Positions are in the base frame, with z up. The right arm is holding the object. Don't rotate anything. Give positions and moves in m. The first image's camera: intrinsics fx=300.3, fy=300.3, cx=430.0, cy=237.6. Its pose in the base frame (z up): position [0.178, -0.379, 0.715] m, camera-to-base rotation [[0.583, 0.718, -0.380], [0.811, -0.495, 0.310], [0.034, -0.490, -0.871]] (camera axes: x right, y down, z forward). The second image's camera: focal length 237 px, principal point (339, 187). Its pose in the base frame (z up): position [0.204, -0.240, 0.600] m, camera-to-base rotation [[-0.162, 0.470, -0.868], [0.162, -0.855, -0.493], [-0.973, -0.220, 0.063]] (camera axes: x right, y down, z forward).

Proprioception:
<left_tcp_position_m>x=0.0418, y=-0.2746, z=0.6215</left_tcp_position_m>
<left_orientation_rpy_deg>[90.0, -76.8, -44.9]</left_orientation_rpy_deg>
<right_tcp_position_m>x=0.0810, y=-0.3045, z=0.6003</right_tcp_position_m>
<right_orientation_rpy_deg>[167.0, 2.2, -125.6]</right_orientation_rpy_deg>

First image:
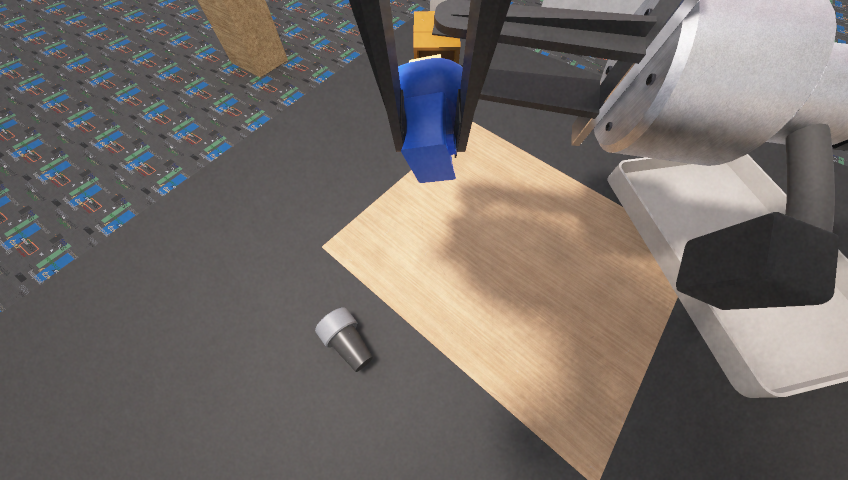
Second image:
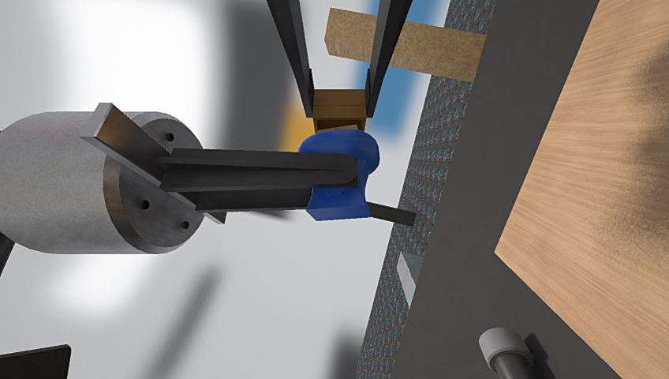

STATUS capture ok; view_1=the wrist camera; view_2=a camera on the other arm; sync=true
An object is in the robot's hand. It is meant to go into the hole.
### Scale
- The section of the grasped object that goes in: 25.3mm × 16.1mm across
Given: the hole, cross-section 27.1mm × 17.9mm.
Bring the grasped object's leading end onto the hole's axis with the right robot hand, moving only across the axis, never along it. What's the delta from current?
x=0.0019, y=0.0026, z=0.0001
